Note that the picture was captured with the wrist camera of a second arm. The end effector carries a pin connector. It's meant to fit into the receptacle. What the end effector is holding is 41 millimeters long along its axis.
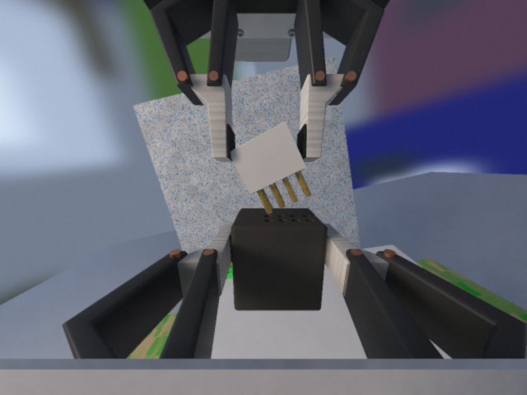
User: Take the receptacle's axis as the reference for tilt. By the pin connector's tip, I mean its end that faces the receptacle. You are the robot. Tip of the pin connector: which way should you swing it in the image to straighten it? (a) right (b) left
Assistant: b
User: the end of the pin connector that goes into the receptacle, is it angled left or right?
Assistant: right
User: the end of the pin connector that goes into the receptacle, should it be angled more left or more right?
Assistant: left
